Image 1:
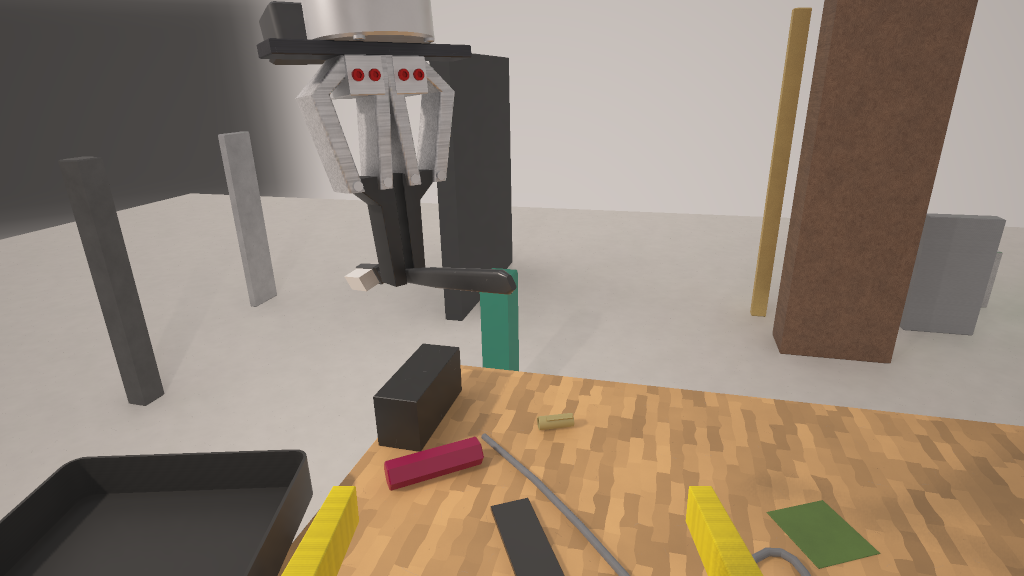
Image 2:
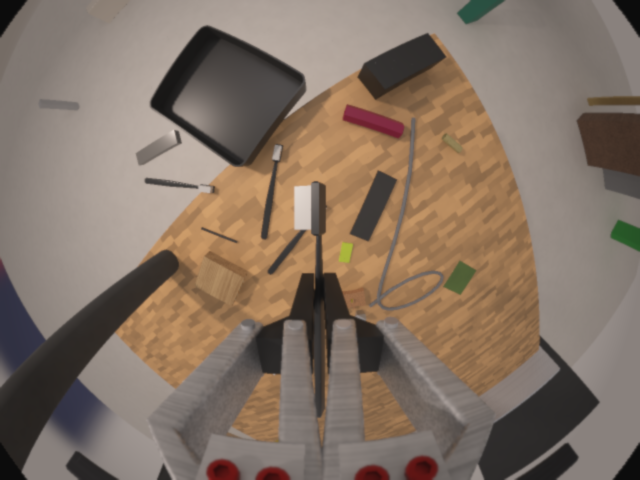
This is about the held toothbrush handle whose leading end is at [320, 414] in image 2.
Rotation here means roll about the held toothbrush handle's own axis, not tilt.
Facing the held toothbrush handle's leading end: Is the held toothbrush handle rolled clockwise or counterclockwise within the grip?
Counterclockwise

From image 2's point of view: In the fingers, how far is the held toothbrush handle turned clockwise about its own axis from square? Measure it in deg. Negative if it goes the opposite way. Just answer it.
19

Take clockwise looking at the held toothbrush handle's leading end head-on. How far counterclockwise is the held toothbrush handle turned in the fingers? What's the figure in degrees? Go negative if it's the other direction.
19

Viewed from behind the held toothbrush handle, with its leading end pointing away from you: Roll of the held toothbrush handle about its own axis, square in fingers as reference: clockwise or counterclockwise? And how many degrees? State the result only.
19° clockwise
